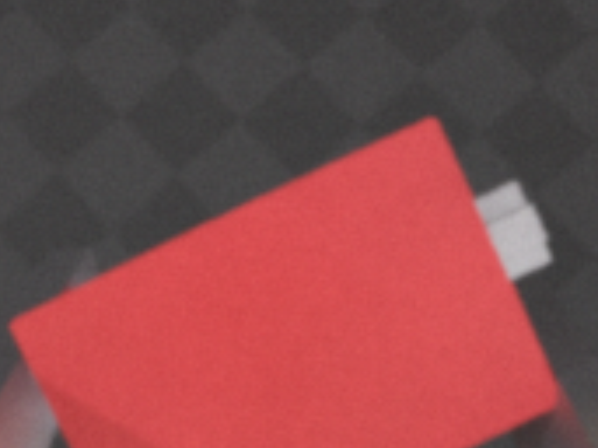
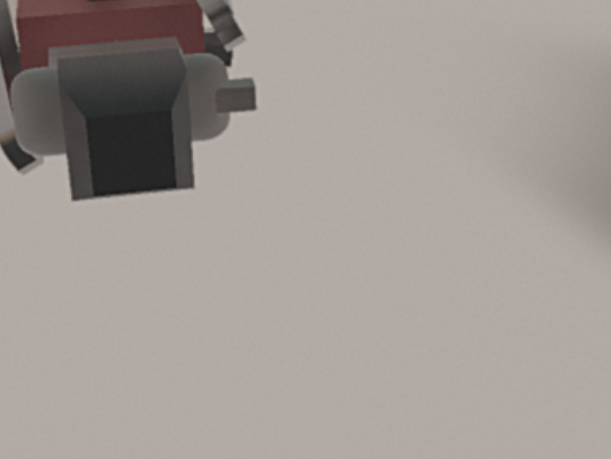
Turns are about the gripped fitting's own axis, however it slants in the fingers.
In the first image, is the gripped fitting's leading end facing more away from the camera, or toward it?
Away
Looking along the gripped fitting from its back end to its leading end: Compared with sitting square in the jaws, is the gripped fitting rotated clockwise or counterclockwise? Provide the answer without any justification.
Counterclockwise
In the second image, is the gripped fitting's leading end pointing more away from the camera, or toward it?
Toward
